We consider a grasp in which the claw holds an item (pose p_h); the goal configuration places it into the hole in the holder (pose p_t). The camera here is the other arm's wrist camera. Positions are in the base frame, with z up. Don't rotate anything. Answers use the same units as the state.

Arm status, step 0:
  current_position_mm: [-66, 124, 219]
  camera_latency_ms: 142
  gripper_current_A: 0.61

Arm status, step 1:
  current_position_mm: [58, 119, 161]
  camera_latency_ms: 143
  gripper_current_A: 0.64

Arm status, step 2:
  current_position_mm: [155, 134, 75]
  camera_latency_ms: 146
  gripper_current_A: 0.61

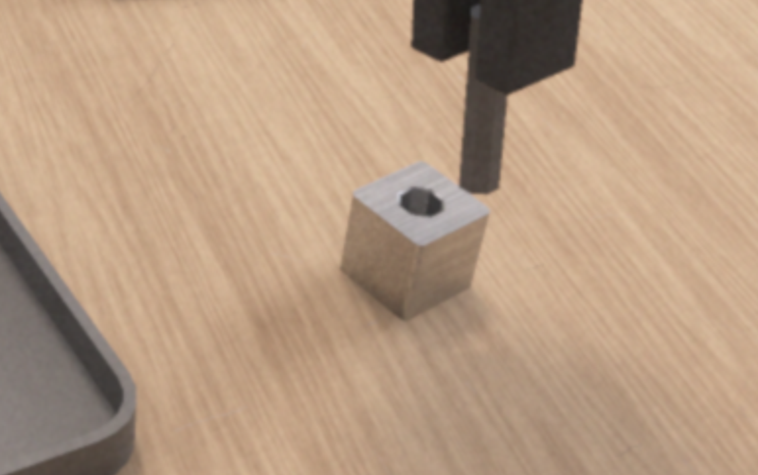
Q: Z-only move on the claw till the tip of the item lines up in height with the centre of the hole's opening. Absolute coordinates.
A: [155, 134, 63]

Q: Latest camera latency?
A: 146 ms

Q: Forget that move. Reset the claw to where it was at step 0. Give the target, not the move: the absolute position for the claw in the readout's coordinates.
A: [-66, 124, 219]
